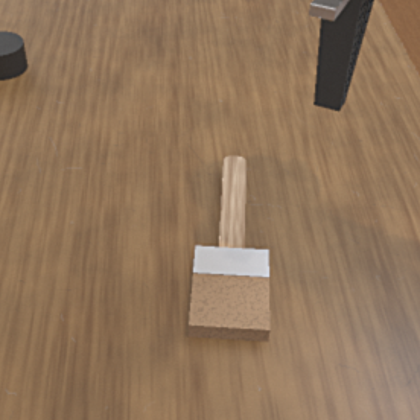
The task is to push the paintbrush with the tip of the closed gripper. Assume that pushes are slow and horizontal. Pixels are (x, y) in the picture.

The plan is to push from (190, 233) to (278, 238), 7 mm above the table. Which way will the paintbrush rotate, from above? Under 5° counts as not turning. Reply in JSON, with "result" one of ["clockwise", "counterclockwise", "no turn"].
{"result": "clockwise"}
